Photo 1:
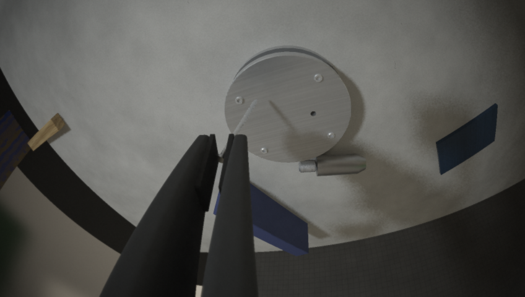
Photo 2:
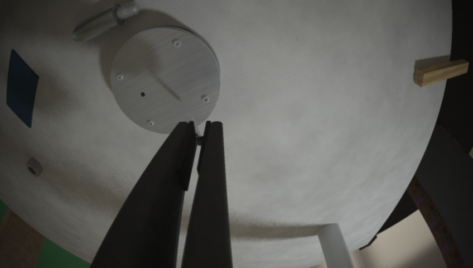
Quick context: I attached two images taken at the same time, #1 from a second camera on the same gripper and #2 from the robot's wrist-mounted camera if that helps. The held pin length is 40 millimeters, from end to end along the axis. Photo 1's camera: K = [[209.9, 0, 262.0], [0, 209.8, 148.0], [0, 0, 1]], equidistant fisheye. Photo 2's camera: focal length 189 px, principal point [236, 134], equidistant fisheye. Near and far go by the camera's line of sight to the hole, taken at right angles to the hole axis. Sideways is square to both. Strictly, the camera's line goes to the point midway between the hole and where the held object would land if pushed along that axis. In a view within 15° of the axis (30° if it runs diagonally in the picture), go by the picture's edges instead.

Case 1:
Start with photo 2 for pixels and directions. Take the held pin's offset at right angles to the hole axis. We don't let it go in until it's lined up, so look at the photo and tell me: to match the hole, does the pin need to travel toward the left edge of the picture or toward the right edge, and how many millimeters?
Toward the left edge, 32 mm

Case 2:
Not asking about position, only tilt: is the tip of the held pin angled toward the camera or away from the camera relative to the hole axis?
away

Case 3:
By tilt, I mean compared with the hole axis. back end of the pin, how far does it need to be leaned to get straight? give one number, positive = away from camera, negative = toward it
+17°

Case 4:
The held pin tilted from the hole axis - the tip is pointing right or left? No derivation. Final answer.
left

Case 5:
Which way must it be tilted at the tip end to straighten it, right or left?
right
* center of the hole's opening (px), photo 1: [313, 113]
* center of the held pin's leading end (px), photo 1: [257, 98]
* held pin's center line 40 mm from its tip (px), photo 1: [220, 159]
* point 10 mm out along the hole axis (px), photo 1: [315, 123]
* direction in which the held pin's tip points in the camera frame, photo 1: [0.35, -0.74, 0.58]
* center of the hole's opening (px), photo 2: [142, 94]
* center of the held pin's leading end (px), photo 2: [189, 110]
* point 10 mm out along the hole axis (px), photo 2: [137, 101]
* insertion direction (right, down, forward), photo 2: [-0.08, -0.60, 0.80]
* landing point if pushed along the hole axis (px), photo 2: [190, 105]
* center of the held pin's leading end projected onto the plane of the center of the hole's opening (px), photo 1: [258, 93]

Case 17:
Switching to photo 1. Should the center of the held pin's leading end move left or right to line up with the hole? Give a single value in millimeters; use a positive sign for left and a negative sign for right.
-30

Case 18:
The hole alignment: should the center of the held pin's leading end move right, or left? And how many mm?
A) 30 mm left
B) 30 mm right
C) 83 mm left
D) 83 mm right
B
